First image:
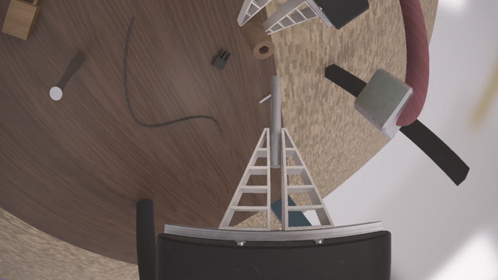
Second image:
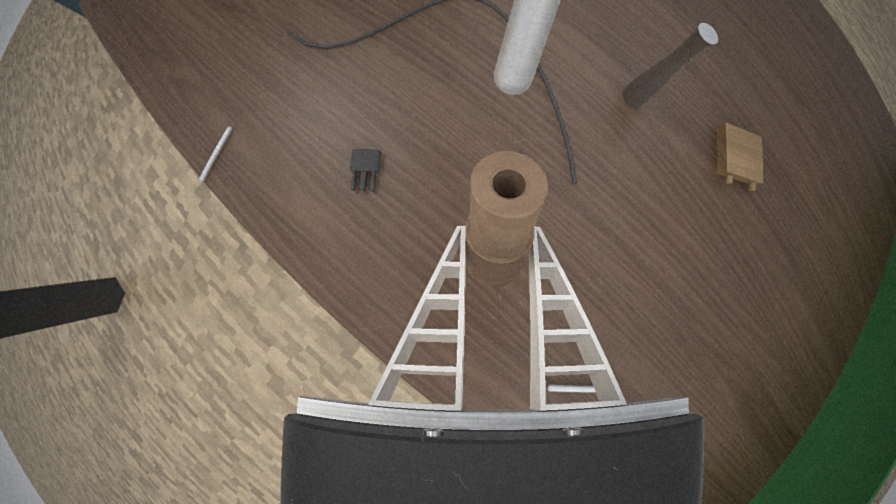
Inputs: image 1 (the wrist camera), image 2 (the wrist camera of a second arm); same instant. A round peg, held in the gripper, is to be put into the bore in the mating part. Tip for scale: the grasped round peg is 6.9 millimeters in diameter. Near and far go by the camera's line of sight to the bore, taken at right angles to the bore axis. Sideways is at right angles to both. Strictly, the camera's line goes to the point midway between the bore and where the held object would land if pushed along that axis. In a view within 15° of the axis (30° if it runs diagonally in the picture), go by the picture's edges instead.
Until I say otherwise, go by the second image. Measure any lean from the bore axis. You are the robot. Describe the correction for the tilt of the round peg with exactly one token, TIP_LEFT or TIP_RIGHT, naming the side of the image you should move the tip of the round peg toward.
TIP_RIGHT

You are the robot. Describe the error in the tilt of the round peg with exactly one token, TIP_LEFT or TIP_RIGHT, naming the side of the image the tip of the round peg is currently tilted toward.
TIP_LEFT

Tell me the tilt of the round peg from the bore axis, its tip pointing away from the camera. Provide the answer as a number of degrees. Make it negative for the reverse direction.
-18

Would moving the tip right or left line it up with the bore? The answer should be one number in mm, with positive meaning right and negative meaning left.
3.0

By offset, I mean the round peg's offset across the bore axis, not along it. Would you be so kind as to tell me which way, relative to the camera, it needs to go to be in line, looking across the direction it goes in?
Toward the camera

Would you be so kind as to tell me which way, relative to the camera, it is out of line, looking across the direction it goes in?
Away from the camera
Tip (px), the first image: (275, 76)
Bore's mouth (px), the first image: (264, 50)
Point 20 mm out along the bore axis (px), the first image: (272, 66)
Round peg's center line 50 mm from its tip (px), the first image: (275, 137)
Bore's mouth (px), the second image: (509, 181)
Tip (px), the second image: (508, 91)
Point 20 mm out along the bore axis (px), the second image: (518, 130)
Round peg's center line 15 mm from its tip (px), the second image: (531, 17)
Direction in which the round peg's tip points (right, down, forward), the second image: [-0.16, 0.57, 0.81]
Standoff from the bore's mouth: 28.0 mm
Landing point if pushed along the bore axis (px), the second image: (498, 171)
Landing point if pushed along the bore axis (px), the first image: (263, 54)

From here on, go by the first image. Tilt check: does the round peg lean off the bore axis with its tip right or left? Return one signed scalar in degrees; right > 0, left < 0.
19

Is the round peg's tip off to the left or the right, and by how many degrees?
The right, 19°
